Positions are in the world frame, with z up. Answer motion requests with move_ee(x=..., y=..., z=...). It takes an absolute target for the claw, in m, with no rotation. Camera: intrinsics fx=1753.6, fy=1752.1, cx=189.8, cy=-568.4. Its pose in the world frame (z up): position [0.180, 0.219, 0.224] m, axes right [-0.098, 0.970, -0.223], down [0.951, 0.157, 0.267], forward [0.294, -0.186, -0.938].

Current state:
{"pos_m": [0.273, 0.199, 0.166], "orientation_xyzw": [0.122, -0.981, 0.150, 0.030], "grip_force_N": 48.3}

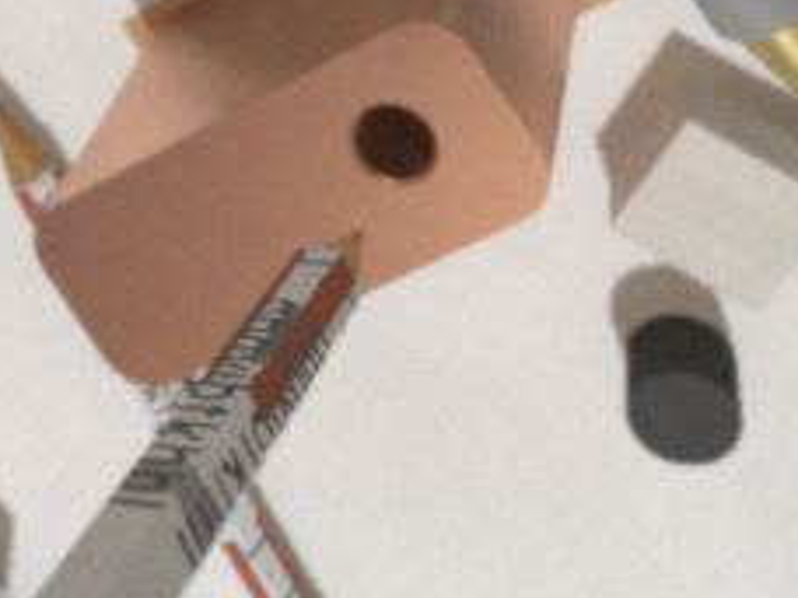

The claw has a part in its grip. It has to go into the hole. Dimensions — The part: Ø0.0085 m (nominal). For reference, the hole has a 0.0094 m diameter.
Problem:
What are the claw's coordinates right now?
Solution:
[0.273, 0.199, 0.166]
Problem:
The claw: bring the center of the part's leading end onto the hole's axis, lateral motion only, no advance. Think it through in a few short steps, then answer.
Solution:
Now at [0.273, 0.199, 0.166]
Move by [0.001, 0.000, 0.000]
x: 0.273 + 0.001 = 0.274
y: 0.199 + 0.000 = 0.199
z: 0.166 + 0.000 = 0.166
=> move_ee(x=0.274, y=0.199, z=0.166)
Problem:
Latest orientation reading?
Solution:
[0.122, -0.981, 0.150, 0.030]
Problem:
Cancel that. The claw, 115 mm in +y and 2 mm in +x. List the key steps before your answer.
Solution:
Now at [0.273, 0.199, 0.166]
Move by [0.002, 0.115, 0.000]
x: 0.273 + 0.002 = 0.275
y: 0.199 + 0.115 = 0.314
z: 0.166 + 0.000 = 0.166
=> move_ee(x=0.275, y=0.314, z=0.166)
